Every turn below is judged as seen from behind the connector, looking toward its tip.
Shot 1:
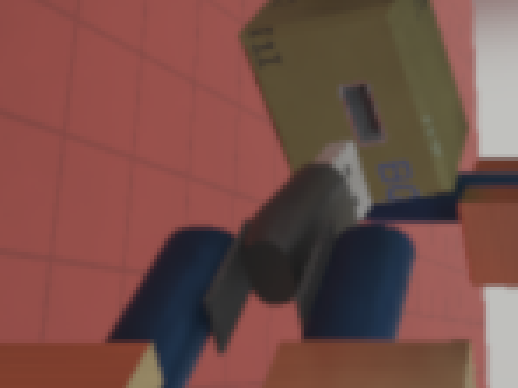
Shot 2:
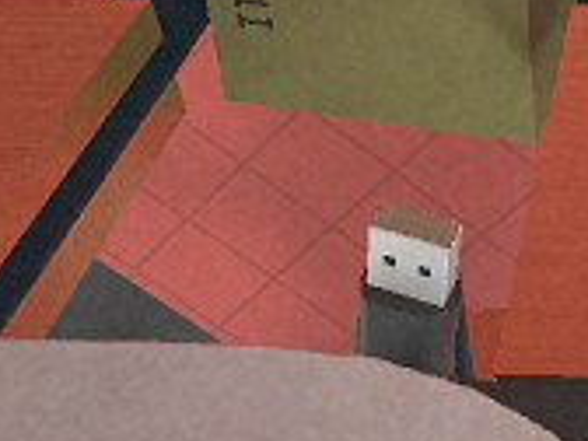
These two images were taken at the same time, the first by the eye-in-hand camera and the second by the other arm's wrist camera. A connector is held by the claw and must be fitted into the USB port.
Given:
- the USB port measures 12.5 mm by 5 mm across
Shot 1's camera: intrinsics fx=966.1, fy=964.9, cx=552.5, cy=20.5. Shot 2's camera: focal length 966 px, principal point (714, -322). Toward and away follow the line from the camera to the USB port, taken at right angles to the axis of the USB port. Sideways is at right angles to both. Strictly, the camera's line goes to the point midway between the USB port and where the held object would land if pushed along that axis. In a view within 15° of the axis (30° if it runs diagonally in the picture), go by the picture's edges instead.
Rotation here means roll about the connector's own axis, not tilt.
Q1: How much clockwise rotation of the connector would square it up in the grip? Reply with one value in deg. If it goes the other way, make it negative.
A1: 11
